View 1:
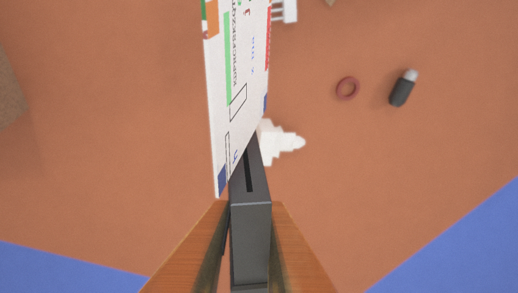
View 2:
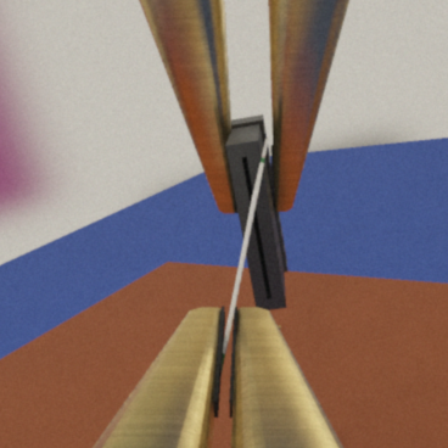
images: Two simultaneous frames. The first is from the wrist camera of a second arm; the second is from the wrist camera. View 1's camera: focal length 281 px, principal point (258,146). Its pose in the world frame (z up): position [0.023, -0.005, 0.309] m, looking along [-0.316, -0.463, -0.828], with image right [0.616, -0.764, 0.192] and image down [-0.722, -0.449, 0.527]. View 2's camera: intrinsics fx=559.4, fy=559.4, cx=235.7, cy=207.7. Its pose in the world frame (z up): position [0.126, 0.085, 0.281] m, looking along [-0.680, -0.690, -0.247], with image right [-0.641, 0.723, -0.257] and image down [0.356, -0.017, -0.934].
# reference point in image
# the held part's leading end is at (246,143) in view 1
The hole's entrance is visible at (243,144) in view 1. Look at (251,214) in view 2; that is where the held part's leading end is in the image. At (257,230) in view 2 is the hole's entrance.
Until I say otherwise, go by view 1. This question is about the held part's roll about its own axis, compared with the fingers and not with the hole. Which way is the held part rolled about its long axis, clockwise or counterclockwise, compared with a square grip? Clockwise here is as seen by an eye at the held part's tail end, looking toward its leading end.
clockwise
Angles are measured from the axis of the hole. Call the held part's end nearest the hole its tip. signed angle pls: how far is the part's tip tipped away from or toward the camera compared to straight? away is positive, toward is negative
+4°
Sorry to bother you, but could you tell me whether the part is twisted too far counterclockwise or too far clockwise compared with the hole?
Clockwise
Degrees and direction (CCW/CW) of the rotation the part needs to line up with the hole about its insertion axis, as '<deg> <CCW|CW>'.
21 CCW
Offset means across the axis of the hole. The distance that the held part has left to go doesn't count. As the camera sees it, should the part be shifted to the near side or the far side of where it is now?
the far side
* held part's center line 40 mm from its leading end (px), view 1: (247,14)
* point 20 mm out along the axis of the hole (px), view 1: (243,92)
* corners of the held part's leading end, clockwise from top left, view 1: (263,110), (265,110), (220,195), (217,194)
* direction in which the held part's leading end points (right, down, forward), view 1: [-0.03, 0.83, 0.56]
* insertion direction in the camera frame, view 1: [-0.01, 0.86, 0.51]
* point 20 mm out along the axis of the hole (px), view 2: (256,251)
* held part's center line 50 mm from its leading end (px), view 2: (242,262)
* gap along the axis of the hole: 0.005 m
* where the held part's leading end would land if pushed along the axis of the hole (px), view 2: (252,210)
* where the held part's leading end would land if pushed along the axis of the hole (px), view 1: (246,155)
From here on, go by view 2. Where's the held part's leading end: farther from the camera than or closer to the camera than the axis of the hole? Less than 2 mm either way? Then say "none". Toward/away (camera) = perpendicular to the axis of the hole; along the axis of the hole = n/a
closer
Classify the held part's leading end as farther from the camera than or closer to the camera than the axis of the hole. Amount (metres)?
closer, 0.007 m
